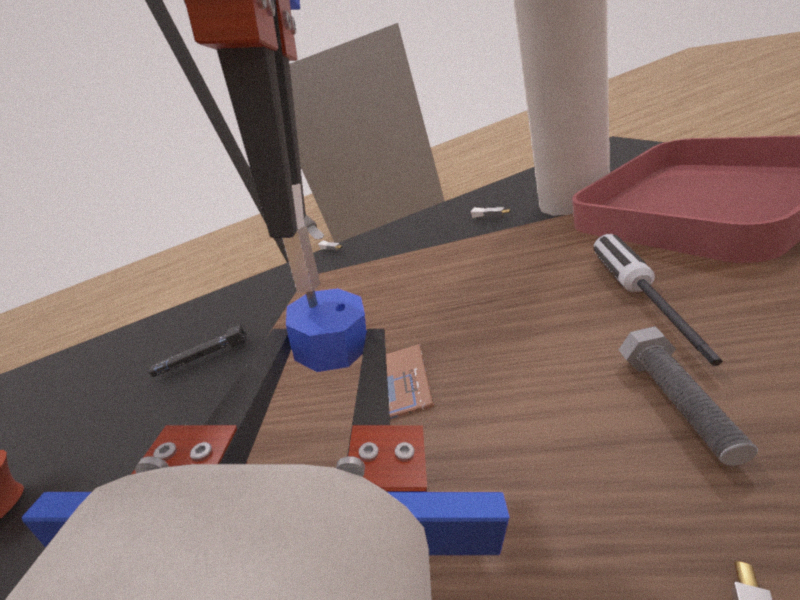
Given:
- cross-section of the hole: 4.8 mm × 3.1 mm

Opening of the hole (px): (340, 307)
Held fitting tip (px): (313, 305)
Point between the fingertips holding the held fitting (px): (289, 228)
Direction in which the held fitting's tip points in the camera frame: [0.16, 0.92, 0.35]
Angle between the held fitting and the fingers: 10°
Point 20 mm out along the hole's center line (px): (333, 255)
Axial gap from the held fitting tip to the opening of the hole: 1 mm
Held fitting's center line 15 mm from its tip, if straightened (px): (306, 268)
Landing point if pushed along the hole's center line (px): (313, 307)
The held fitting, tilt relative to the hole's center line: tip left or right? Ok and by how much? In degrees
Right, 5°
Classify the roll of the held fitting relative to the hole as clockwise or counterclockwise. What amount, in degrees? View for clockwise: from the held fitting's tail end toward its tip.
Can't tell exactly from this view: somewhere between 20° clockwise and 15° counterclockwise. A closer look or another angle would help.
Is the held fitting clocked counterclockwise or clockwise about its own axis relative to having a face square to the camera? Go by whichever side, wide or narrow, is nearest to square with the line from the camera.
Clockwise
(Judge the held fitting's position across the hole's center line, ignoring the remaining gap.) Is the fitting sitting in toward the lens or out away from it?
out
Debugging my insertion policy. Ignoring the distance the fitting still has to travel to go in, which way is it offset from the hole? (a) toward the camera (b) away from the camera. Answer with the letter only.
b
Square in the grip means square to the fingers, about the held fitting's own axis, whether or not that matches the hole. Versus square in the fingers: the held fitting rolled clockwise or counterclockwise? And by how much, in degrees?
Unclear from this view: somewhere between 19° clockwise and 15° counterclockwise. I'd look again from closer, or from another side.
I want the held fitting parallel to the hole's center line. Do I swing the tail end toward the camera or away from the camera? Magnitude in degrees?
Toward, 15°
